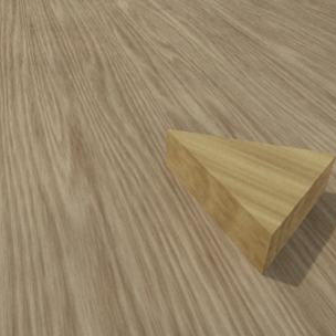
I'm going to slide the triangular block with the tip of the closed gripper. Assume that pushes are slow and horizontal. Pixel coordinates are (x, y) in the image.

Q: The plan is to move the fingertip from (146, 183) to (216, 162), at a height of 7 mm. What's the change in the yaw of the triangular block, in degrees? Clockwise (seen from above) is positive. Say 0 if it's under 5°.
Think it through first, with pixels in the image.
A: In the image, it goes mostly right.
The center of mass is at (251, 186). Projected to the push's height, it's at (250, 194).
The push's line passes above the center of mass.
Pushing right, above the center of mass, turns it clockwise.
Answer: 34
